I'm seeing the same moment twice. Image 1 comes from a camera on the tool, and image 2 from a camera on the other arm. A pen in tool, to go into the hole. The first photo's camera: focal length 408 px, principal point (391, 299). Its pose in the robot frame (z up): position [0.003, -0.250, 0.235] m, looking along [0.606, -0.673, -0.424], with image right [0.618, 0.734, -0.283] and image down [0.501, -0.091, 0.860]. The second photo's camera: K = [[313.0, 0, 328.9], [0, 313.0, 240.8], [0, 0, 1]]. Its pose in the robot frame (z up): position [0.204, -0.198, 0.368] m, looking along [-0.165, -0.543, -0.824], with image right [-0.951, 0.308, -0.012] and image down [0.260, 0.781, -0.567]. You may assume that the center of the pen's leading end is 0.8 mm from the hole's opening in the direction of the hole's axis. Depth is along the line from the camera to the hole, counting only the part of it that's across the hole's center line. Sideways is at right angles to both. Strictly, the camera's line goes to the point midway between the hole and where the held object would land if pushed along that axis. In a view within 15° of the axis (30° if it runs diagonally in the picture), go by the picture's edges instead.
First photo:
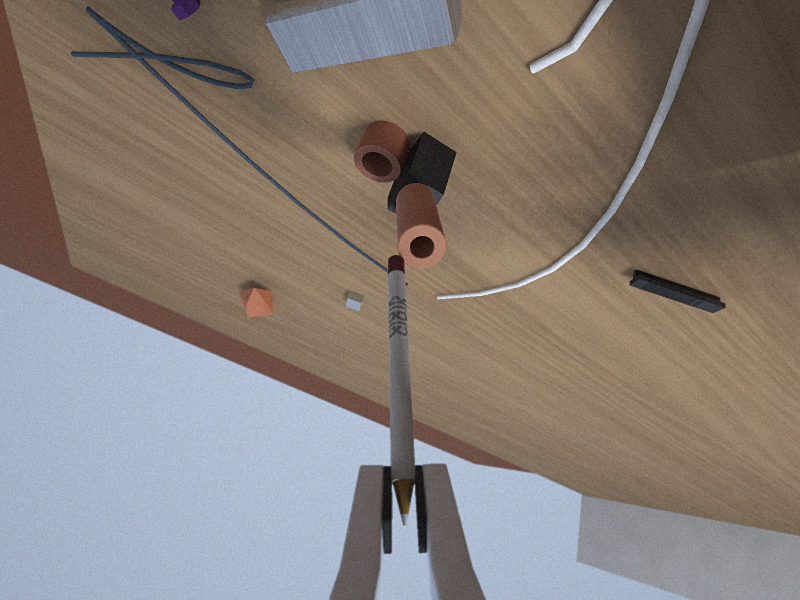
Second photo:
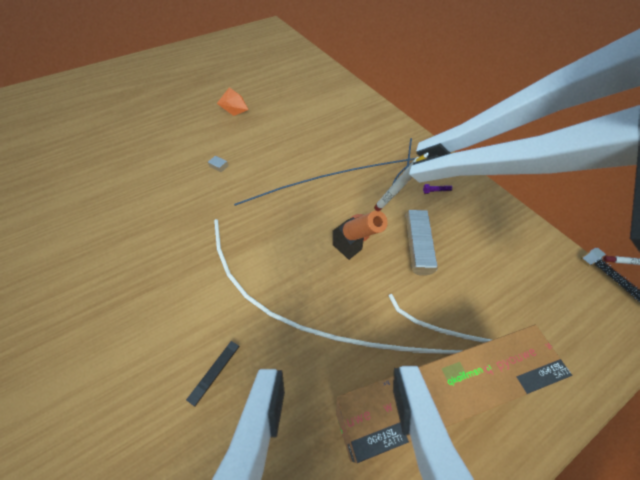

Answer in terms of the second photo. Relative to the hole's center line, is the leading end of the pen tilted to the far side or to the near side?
far side
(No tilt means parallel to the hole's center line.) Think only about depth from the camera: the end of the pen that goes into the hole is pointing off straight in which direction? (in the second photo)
Away from the camera
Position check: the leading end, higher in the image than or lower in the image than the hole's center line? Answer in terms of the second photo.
higher
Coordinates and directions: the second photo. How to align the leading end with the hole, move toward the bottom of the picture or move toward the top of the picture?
down
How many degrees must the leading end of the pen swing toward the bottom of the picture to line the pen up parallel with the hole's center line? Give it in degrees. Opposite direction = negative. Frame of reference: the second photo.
-10
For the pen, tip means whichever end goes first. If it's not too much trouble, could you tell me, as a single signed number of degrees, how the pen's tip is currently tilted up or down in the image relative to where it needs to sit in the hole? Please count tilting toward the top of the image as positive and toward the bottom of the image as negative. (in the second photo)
-10°
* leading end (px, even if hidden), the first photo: (396, 259)
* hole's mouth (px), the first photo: (422, 247)
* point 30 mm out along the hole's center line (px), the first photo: (427, 282)
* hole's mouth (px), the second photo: (378, 221)
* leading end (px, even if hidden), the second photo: (377, 208)
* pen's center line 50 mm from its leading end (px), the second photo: (396, 187)
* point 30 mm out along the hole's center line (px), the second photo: (396, 214)
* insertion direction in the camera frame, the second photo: [-0.37, 0.12, 0.92]
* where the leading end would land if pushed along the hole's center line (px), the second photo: (377, 208)
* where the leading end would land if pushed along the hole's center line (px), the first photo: (396, 258)
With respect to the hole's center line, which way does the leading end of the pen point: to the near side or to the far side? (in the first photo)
near side
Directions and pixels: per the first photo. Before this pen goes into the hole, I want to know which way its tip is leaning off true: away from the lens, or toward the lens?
Toward the lens
